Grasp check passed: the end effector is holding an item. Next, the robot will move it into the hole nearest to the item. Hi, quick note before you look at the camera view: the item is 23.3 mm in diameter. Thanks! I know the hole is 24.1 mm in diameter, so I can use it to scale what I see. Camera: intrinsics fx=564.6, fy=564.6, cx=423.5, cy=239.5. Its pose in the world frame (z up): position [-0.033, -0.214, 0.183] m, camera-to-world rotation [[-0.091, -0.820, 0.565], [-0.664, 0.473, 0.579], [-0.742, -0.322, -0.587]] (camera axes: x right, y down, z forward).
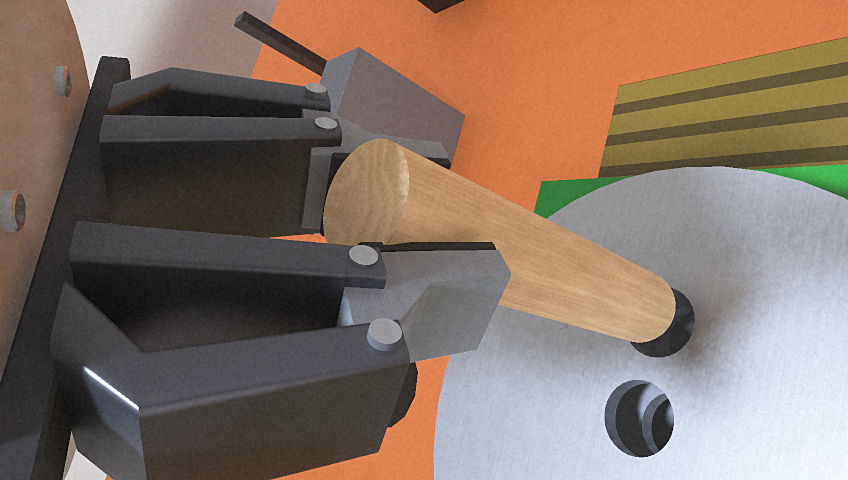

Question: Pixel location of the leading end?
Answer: (638, 306)
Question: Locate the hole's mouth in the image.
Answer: (658, 321)
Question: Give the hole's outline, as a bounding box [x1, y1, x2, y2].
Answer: [625, 286, 694, 357]
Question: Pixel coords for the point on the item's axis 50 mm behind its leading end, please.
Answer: (558, 275)
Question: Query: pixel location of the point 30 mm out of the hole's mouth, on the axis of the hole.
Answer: (608, 297)
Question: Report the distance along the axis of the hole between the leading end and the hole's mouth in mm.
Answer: 10.9 mm
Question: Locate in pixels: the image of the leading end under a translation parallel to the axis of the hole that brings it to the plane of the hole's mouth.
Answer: (655, 314)
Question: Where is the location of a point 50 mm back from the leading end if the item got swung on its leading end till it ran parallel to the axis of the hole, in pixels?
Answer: (543, 259)
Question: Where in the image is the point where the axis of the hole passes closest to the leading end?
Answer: (641, 313)
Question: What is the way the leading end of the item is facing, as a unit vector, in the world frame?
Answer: [0.13, 0.06, -0.99]
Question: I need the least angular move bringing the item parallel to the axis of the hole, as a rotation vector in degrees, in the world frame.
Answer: [-4, 7, 0]
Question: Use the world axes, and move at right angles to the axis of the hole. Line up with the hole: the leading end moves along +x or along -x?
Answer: -x
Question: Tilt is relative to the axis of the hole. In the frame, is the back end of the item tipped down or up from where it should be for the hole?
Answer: down
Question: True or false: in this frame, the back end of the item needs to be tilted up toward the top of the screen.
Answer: True
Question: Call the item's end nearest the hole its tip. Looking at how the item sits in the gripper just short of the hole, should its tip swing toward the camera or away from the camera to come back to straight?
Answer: Its tip should swing 8° toward the camera.
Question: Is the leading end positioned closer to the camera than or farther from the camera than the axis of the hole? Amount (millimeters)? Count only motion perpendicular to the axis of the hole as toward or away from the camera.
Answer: Farther, 2.0 mm
